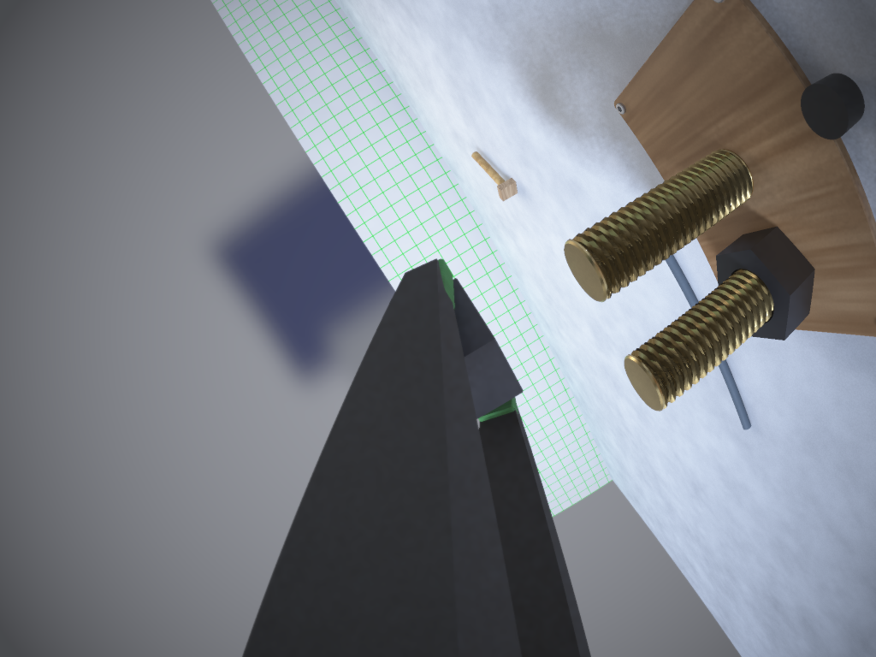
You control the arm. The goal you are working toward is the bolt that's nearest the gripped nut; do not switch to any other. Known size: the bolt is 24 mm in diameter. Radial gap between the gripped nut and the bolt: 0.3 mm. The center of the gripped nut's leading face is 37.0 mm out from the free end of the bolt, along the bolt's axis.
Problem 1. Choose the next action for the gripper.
It's lined up and straight, so push it straight on.
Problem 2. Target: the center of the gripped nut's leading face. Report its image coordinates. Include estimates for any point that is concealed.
[487, 332]
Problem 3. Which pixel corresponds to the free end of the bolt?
[583, 272]
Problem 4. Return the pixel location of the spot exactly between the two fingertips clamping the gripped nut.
[465, 335]
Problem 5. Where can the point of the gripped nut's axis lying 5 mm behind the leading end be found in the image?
[474, 341]
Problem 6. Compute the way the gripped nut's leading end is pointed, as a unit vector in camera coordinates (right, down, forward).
[0.86, -0.51, -0.06]
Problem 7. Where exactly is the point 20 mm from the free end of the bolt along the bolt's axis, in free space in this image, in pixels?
[533, 304]
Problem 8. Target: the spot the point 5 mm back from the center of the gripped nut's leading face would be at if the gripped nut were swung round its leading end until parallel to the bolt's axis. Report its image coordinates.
[474, 341]
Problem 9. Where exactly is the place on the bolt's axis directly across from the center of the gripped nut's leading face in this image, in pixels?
[487, 332]
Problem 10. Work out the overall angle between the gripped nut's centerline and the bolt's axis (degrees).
0.6°
